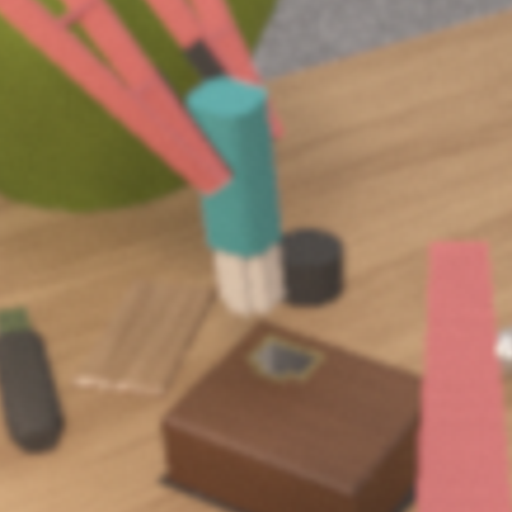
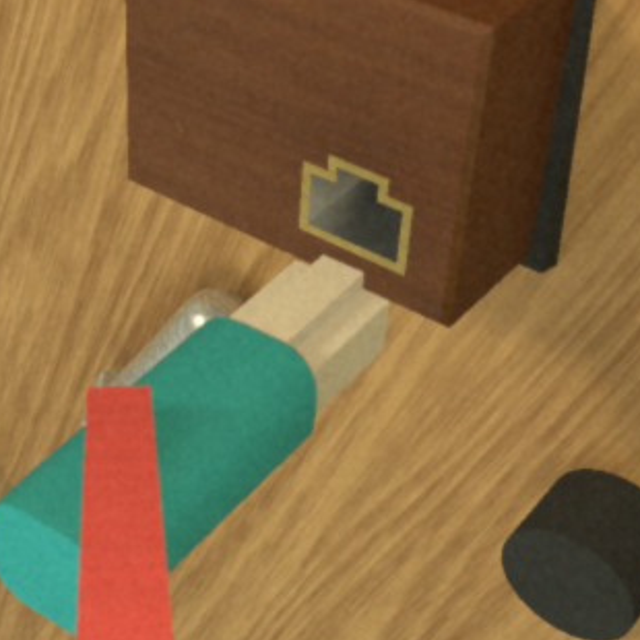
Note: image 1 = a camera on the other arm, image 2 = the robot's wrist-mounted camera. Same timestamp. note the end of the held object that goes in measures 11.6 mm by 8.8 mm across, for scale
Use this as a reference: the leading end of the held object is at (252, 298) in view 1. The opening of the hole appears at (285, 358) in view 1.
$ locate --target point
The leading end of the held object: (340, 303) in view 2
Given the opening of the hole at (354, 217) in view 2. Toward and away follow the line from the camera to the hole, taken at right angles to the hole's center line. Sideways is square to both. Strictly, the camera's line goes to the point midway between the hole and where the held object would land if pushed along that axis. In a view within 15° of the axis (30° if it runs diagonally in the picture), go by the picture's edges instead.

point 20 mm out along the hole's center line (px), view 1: (279, 283)
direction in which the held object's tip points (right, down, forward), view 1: [0.05, 0.80, 0.59]
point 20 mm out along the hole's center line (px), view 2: (246, 305)
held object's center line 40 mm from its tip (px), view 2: (105, 518)
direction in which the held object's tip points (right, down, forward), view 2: [0.65, -0.54, 0.54]
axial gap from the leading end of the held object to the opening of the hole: 13.4 mm
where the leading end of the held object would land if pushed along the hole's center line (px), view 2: (410, 243)
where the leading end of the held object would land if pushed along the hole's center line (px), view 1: (257, 347)
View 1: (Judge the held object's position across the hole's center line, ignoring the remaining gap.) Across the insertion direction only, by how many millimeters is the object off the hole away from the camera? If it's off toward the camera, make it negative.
+4.5 mm
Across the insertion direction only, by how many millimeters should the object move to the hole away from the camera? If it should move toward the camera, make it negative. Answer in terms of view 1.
-4.5 mm
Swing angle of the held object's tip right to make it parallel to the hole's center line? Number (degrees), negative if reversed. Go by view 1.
-1.5
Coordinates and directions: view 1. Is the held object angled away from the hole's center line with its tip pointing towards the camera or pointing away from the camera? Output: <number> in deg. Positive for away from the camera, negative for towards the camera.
-0.7
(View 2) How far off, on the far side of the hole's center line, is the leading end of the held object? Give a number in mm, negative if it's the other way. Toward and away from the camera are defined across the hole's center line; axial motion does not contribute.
-4.0
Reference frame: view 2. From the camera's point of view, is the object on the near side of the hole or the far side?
The near side.
